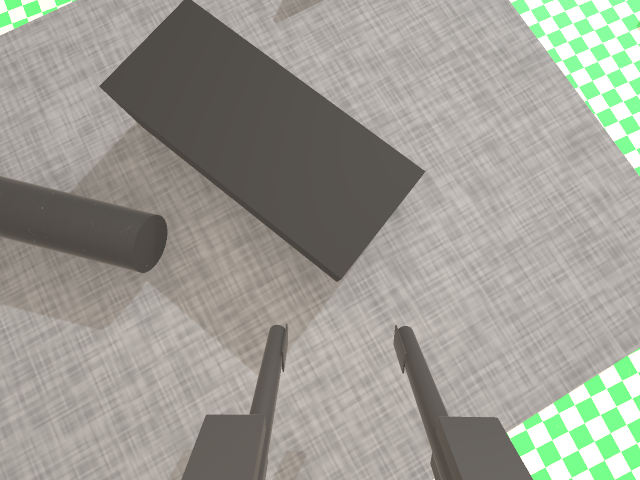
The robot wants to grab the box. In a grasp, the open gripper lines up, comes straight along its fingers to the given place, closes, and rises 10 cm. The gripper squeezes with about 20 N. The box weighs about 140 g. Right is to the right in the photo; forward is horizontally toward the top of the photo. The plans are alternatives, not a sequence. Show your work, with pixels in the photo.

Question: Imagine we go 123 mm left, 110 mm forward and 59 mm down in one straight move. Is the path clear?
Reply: Path of the gripper's tip: (341, 334) to (154, 158)
Height above the table: 54 mm to -5 mm
After 34 mm, a finger hits the box at (341, 278).
Answer: No.

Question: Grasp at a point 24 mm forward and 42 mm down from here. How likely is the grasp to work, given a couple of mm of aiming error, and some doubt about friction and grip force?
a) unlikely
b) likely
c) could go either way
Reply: Open fingertips: (295, 283) and (377, 283)
Their height above the table: 11 mm
Way in: clear.
The fingers overlap it by 3 mm from their tips.
They meet a corner or a slope.
That's too steep for friction to hold.
Answer: a

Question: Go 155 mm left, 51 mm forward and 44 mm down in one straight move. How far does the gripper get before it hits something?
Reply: Path of the gripper's tip: (341, 334) to (83, 239)
Height above the table: 54 mm to 10 mm
After 106 mm, a finger hits the rod at (116, 260).
Answer: About 106 mm
